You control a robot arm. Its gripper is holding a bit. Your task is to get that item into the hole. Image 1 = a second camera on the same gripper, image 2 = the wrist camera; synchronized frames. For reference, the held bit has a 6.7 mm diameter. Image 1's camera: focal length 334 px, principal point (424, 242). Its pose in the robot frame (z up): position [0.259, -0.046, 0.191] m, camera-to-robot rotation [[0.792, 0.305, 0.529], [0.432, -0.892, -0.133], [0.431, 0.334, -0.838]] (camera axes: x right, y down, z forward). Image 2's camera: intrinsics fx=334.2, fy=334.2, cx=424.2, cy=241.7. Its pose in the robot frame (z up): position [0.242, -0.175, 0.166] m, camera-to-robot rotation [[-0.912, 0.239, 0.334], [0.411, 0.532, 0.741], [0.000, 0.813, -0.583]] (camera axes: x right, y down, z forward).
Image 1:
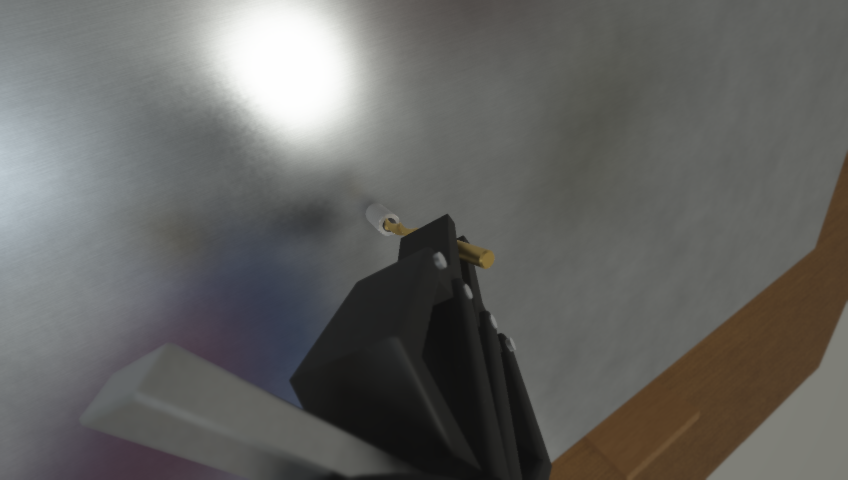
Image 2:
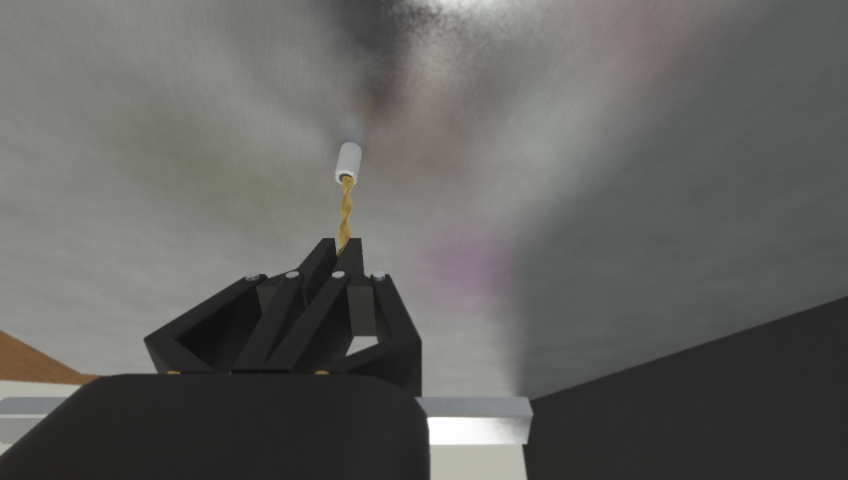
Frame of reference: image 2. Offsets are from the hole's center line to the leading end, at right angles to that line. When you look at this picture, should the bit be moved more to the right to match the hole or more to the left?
left
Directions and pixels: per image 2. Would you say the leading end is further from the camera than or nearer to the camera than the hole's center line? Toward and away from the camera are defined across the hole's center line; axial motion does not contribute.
Nearer
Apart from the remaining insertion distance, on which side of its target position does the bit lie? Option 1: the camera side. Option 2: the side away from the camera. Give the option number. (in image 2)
1
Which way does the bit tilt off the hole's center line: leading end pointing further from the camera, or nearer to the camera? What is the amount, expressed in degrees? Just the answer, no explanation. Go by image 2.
8° nearer
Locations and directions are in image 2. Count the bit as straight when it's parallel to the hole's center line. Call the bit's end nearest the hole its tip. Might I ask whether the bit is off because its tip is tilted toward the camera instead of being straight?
Yes
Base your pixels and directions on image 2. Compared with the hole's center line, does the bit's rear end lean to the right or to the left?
Right
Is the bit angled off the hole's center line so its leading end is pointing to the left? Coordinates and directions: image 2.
Yes
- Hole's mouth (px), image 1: (389, 225)
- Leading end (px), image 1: (386, 224)
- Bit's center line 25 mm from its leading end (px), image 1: (408, 231)
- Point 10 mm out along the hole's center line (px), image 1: (396, 230)
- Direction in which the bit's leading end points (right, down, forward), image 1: [-0.51, -0.19, 0.84]
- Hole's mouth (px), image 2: (345, 178)
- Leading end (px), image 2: (348, 178)
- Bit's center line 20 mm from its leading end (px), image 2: (346, 207)
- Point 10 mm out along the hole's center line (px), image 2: (343, 191)
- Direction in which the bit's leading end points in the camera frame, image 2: [-0.05, -0.89, 0.45]
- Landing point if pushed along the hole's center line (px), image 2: (348, 177)
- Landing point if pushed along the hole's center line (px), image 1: (386, 223)
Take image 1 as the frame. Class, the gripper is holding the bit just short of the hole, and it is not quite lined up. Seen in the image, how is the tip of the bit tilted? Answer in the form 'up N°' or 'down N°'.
down 8°
